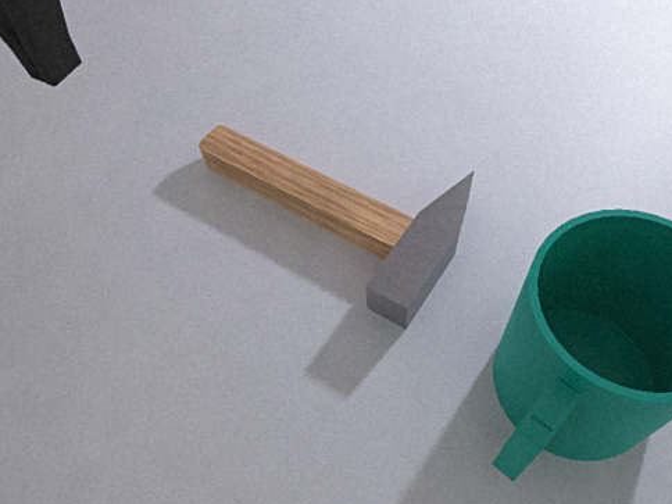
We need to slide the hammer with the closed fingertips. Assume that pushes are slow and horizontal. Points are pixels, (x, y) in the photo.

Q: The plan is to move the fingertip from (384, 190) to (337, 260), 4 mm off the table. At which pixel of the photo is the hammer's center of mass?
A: (411, 248)

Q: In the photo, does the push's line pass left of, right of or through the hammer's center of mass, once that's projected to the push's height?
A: Left of it

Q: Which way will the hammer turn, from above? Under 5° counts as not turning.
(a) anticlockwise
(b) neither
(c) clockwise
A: a
